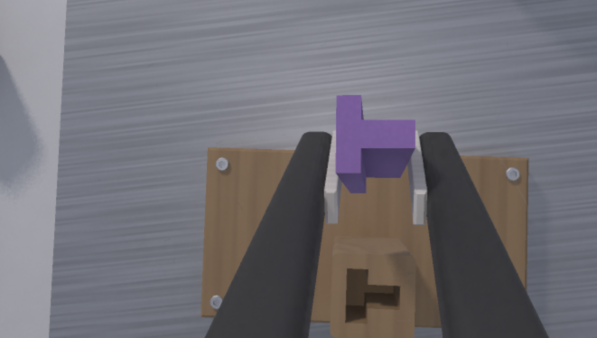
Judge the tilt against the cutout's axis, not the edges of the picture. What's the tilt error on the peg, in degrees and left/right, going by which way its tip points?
2.8° right
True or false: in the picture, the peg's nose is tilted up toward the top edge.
False
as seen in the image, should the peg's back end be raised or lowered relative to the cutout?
it should be lowered.
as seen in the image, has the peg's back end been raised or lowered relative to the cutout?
it's been raised.
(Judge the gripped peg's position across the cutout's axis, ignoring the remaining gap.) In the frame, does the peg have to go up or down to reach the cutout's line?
It has to go down in the frame.
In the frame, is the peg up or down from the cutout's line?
It's up from the line in the frame.
